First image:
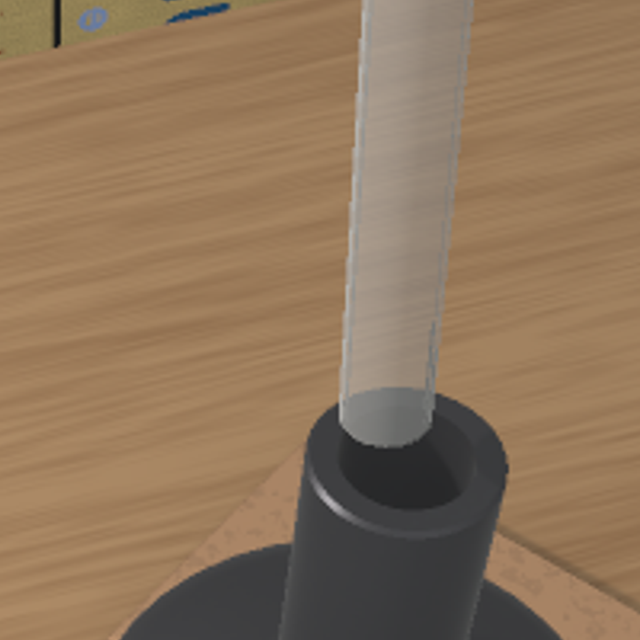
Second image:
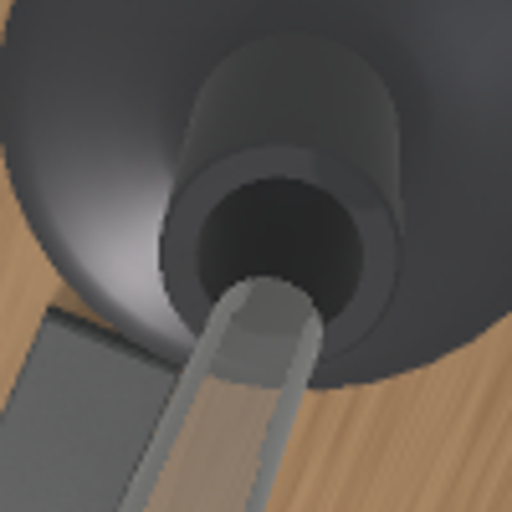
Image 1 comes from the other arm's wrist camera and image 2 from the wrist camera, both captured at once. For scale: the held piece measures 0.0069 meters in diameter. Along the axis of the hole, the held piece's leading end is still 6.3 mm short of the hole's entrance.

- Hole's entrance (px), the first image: (406, 457)
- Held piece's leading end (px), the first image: (385, 415)
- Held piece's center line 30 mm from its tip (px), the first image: (411, 84)
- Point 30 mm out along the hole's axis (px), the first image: (463, 164)
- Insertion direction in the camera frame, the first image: [0.04, 0.62, 0.79]
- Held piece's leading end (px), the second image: (266, 330)
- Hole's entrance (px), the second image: (279, 257)
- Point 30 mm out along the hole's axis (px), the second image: (259, 429)
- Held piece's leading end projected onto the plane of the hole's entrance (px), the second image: (270, 298)
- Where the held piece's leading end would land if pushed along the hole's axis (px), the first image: (375, 469)
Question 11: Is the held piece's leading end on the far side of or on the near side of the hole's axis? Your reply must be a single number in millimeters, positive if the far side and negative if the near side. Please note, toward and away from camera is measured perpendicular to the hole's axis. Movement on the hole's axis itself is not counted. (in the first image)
-1.8
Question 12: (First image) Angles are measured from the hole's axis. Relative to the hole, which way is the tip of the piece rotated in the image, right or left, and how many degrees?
Right, 4 degrees
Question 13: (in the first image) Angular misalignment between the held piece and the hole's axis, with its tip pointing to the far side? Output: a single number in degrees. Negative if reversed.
-3
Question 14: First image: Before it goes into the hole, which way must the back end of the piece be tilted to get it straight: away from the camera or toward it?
The back end must be tilted 3° toward the camera.
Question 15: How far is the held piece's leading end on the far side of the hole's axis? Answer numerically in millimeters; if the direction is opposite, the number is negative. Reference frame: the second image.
+2.8
